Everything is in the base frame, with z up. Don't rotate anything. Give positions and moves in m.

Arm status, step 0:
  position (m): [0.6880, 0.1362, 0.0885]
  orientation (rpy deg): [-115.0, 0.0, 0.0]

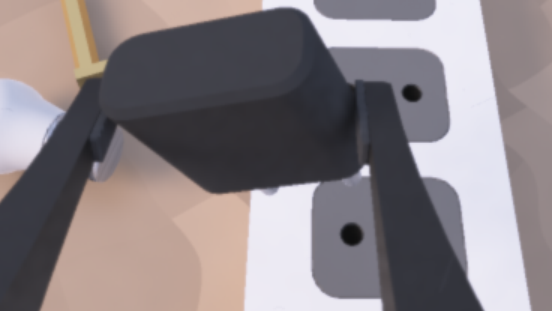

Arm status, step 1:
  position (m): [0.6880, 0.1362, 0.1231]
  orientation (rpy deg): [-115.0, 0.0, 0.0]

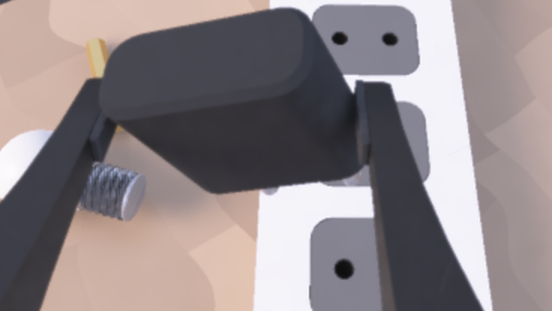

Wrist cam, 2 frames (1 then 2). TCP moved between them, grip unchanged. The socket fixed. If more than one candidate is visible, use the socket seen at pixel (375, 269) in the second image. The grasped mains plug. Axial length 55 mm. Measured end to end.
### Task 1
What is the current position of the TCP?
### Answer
[0.6880, 0.1362, 0.1231]

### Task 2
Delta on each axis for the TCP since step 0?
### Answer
[0.0000, 0.0000, 0.0346]

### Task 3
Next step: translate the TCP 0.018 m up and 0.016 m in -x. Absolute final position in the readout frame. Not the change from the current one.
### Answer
[0.6720, 0.1362, 0.1411]
